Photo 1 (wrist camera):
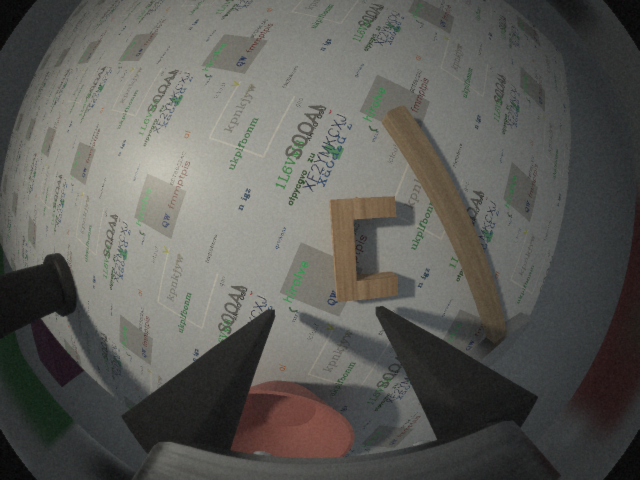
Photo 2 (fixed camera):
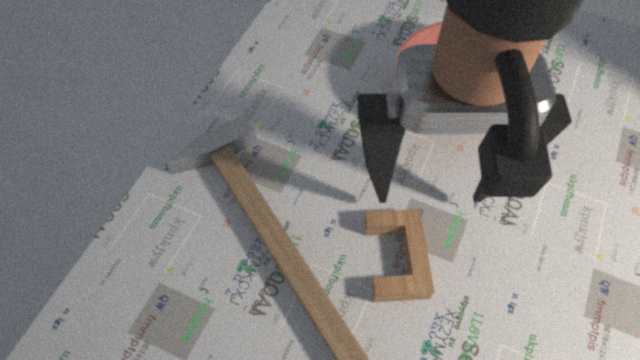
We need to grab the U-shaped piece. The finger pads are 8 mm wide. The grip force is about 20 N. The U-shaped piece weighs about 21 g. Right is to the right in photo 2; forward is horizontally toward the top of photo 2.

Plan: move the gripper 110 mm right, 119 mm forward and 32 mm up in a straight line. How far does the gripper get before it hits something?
About 78 mm
